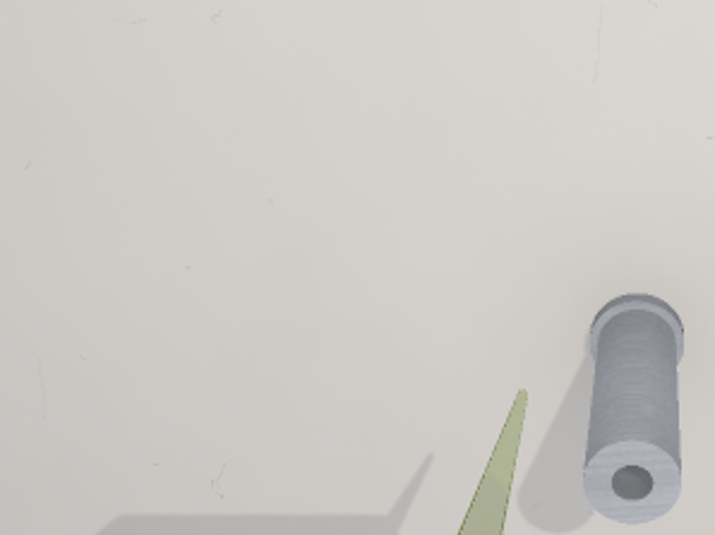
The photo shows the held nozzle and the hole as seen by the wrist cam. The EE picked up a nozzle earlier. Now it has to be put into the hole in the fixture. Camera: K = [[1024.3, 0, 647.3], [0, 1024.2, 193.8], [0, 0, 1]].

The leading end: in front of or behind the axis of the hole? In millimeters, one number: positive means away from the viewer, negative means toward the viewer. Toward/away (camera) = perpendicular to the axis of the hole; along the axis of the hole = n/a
-38.3

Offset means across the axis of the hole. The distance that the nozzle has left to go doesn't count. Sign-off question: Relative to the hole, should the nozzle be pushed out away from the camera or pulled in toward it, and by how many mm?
Out away from the camera, 38.3 mm
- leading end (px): (523,393)
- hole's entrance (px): (632,483)
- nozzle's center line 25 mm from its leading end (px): (490,500)
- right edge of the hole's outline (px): (653,485)
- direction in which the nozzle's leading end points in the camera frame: [0.04, -0.32, 0.95]
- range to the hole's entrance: 19.9 cm
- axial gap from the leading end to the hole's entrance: 35.3 mm
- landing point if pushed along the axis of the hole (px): (547,287)
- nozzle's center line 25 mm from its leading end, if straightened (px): (498,503)
